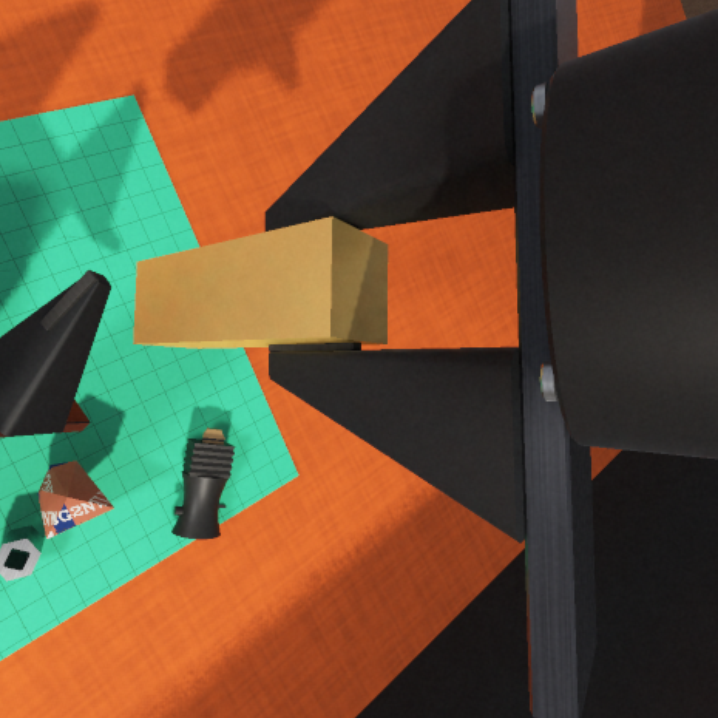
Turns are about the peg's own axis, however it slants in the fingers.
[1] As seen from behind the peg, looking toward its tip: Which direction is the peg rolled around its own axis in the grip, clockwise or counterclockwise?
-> Clockwise
